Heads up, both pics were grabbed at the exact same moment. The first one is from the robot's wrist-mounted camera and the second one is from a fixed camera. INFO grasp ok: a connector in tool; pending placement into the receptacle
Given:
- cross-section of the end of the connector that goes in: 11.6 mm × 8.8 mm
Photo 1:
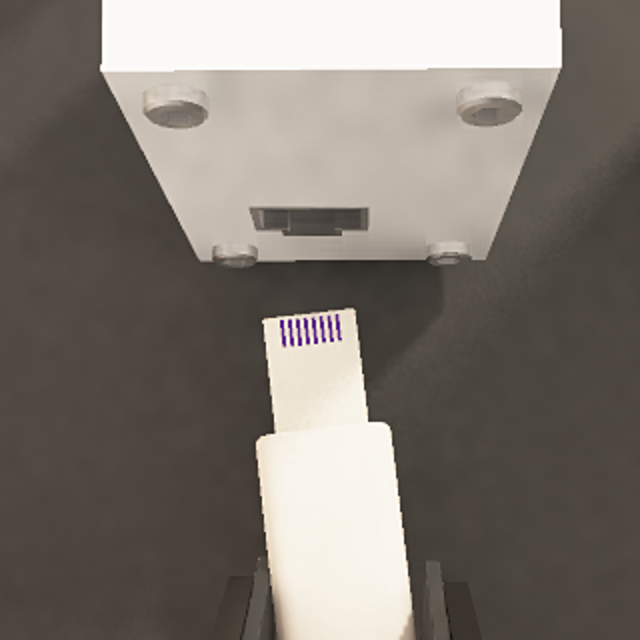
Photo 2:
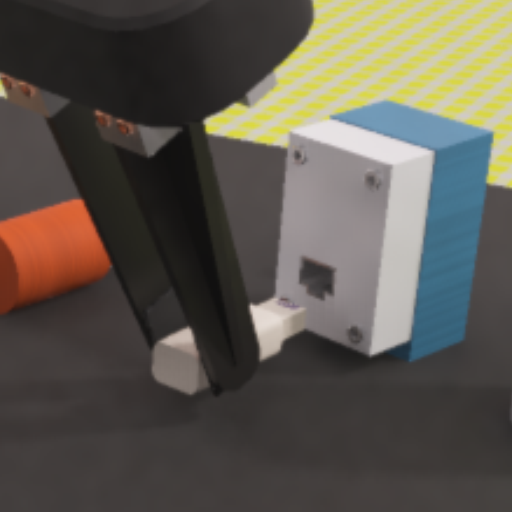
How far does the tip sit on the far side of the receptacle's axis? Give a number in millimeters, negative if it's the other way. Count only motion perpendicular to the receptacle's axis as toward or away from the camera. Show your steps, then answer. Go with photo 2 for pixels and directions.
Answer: Photo 2: tip at [290, 313], receptacle at [317, 276]
Photo 1: tip at [309, 319], receptacle at [310, 218]
Let g be the gap along the axis, d the offset away from photo 2's camera, and s the offset downward in photo 2
s ≈ 7.6 mm
In photo 2 it looks 10.9 mm out along the axis: 0.7 g + 0.71 d - 0.01 s = 10.9
In photo 1 it looks -0.1 mm across the axis (right is positive): -0.82 d + 0.57 s = -0.1
Solving: g = 10.2 mm, d = 5.4 mm
Answer: 5.4

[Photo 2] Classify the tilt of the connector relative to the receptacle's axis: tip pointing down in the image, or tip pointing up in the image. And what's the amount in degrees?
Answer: 3° up

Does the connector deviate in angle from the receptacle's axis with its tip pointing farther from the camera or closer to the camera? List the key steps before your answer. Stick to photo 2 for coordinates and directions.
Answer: Tip at [290, 313]
50 mm back along its center line: [185, 363]
If it were straight, that would be at [170, 357]
The difference has a component of 11.5 px closer to the camera
At about 2.31 px/mm, that's 11.5 / 2.31 = 5.0 mm
Its back end leans asin(5.0 / 50) = 6° that way, so its tip points farther from the camera
Answer: Farther
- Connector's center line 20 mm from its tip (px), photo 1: [327, 472]
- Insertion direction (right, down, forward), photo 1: [0.00, -1.00, 0.10]
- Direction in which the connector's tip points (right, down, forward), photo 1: [-0.12, -0.99, 0.10]
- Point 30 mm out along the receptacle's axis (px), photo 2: [247, 300]
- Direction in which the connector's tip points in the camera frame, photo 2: [0.69, -0.39, 0.62]
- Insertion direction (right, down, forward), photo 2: [0.77, -0.34, 0.54]
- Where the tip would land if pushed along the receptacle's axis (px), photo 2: [313, 304]
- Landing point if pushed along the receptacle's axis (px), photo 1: [309, 241]

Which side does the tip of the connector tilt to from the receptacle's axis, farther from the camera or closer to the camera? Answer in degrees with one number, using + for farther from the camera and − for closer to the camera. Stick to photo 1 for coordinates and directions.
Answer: 0
